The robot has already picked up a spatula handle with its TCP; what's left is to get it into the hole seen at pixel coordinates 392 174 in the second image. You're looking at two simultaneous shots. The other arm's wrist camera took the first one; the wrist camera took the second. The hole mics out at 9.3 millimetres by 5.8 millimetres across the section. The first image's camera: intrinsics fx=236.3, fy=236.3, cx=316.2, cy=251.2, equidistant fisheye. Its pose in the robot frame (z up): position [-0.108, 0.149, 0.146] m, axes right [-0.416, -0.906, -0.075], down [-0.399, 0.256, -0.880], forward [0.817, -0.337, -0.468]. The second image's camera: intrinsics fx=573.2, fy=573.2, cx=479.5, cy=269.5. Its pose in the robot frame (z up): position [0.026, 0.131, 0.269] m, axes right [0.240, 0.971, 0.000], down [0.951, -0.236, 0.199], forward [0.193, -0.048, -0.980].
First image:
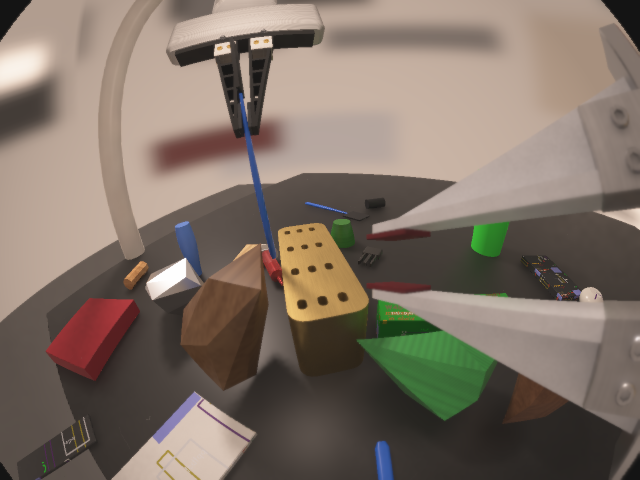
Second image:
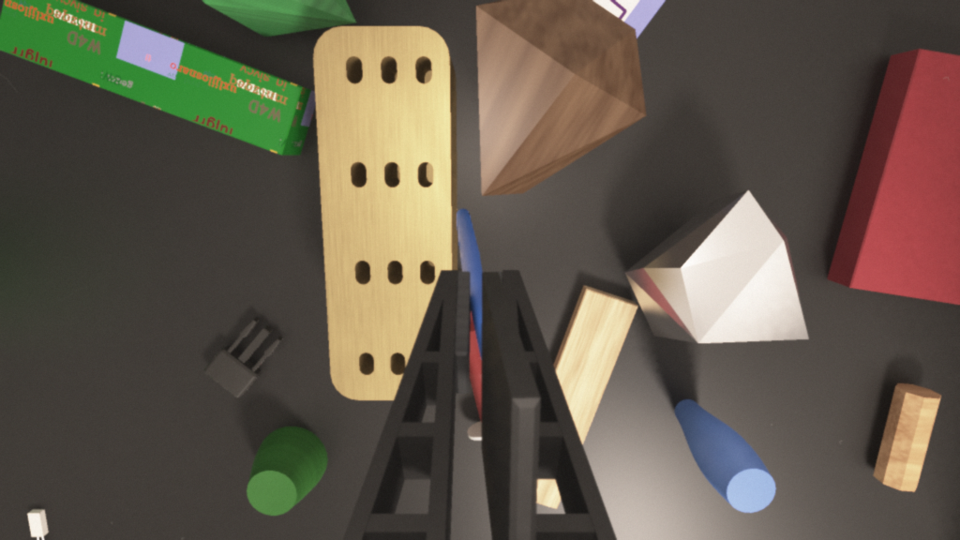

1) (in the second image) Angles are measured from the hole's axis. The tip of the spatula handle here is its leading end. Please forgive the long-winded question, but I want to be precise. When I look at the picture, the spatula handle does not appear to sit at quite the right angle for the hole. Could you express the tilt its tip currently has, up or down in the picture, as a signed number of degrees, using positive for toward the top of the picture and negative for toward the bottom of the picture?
+5°

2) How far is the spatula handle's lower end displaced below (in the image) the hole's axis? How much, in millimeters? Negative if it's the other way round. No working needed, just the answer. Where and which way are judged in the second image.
+15.1

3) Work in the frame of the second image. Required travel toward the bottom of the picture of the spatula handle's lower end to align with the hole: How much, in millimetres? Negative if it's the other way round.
-15.1

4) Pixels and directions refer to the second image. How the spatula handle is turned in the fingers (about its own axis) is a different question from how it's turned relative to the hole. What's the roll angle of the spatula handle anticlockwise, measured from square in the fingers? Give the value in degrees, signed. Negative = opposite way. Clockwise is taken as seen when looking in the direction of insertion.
0

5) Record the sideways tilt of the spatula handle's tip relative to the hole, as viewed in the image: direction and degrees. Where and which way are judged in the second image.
Left, 4°

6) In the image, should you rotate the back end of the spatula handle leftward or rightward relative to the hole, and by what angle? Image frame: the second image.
Leftward, 4°

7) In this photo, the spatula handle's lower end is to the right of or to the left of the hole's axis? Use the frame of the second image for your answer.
right

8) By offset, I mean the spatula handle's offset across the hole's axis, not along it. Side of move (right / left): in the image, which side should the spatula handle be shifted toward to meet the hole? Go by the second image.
Left
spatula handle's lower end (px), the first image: (274, 257)
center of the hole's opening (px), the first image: (312, 268)
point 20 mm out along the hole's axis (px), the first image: (309, 243)
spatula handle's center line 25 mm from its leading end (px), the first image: (266, 226)
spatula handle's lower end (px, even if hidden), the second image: (462, 217)
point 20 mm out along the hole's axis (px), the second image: (383, 177)
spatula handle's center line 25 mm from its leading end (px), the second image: (465, 232)
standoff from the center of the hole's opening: 5.7 mm
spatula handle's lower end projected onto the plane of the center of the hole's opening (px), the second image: (463, 216)
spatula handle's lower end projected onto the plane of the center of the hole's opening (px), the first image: (275, 264)
